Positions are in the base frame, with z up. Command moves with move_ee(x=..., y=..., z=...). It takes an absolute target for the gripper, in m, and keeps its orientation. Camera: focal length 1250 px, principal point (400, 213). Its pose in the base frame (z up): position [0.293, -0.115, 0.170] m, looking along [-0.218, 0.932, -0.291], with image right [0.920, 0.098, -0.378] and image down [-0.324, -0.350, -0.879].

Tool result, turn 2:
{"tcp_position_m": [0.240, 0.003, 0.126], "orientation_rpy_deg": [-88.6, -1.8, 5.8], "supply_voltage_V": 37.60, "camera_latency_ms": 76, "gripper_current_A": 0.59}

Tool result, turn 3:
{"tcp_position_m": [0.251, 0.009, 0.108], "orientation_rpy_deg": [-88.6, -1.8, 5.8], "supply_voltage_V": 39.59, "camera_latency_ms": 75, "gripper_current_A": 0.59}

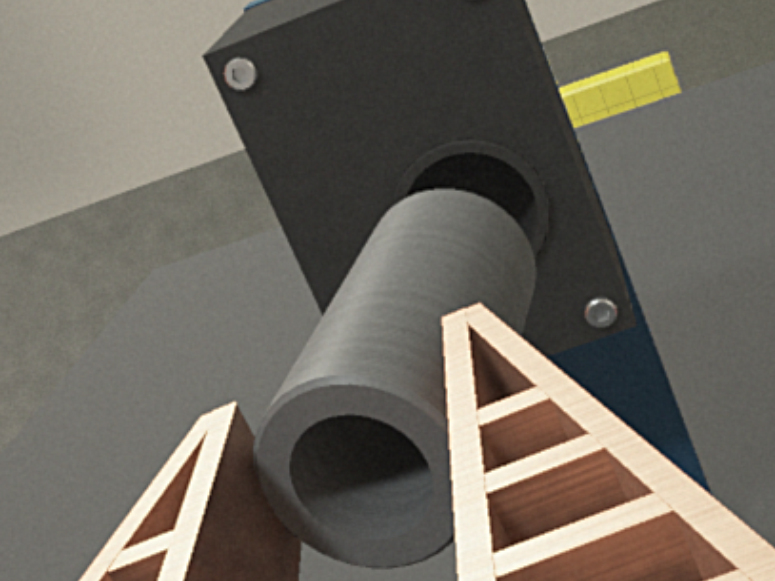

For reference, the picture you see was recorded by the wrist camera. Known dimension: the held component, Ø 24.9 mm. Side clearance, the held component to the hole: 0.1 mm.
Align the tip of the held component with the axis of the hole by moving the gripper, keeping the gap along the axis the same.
move_ee(x=0.250, y=0.009, z=0.098)
